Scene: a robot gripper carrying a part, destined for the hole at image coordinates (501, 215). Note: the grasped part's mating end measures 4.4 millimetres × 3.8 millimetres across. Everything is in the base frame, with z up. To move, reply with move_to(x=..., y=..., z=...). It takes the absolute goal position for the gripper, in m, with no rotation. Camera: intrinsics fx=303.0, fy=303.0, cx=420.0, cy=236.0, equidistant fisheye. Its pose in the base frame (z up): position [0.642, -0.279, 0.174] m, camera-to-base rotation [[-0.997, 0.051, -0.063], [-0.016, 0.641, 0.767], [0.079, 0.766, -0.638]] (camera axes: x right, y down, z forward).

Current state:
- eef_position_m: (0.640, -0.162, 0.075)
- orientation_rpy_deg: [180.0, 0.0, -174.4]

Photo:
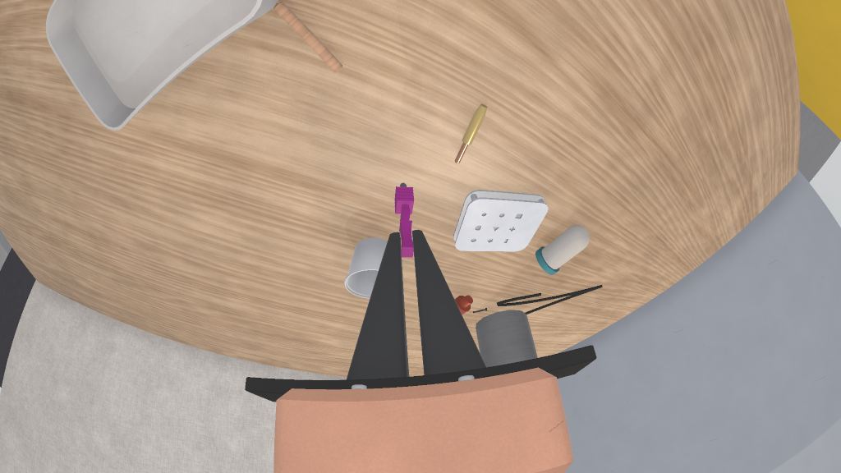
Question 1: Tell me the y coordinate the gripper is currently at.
-0.162
